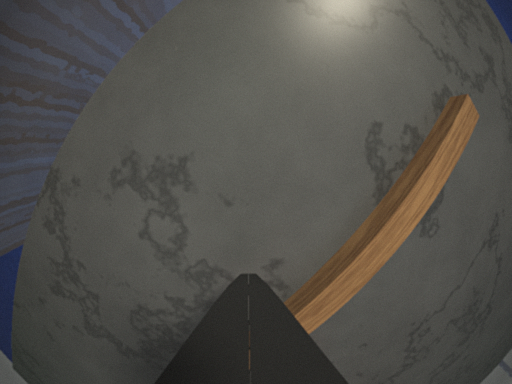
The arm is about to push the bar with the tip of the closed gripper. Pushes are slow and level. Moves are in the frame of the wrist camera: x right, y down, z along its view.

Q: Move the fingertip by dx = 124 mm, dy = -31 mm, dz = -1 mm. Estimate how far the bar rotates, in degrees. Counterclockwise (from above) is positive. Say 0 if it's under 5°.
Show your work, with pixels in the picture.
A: The push goes from (248, 277) to (423, 220).
In the picture, it goes mostly right.
The center of mass is at (376, 240).
The push's line passes through the center of mass.
Pushing right, through the center of mass, slides it with almost no turn.
Answer: 0
